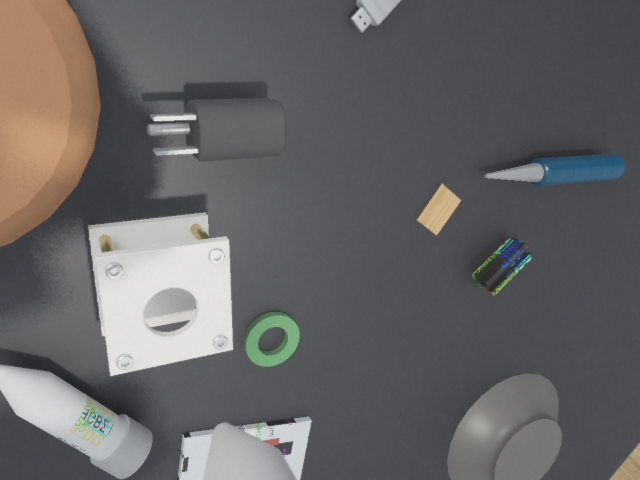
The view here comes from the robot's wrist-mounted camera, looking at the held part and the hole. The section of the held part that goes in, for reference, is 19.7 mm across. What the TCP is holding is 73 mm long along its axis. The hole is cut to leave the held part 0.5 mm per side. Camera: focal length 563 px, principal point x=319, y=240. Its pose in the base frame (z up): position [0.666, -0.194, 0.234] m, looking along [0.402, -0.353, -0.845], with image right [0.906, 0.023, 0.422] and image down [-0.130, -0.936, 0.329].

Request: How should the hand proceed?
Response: Move the held part 1 mm to the right and 11 mm away from the viewer. Then guide it straight in.

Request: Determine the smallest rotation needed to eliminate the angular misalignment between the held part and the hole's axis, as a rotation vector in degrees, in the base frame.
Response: [0, 0, 0]

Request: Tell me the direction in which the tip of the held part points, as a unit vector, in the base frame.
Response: [0.00, 0.00, -1.00]

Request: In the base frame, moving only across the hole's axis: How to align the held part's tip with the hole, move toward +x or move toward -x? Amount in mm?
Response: 4 mm +x

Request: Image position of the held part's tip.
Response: x=222, y=431

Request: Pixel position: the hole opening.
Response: x=172, y=313

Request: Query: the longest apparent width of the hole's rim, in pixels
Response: 56

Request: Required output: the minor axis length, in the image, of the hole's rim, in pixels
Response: 47

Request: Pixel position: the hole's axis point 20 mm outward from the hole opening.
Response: x=183, y=338

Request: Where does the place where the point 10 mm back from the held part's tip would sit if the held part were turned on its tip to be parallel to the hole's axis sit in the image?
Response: x=234, y=457

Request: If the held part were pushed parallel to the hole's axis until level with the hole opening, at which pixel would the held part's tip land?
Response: x=159, y=291
